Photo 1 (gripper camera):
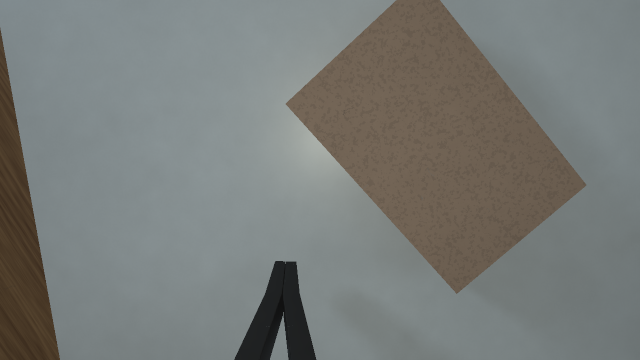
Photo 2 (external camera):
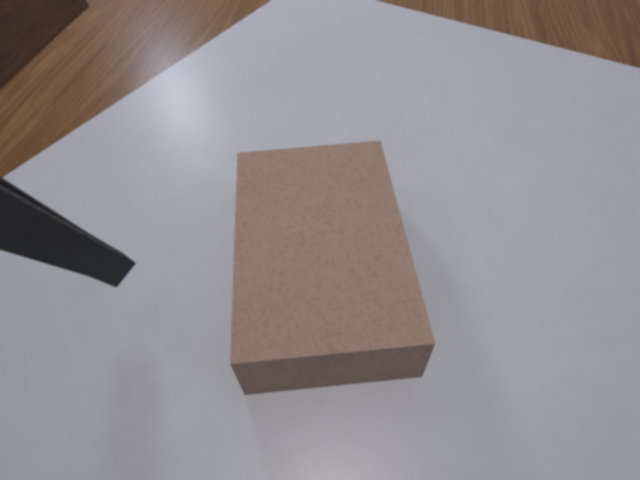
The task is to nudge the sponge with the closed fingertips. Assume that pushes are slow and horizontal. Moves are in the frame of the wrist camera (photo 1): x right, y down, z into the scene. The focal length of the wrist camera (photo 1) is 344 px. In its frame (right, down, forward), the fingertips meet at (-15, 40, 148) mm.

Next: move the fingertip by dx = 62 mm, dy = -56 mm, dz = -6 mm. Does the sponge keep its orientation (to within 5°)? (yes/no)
yes

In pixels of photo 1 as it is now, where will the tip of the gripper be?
(435, 140)

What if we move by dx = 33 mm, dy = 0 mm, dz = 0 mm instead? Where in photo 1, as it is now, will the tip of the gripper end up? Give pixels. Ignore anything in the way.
(361, 272)
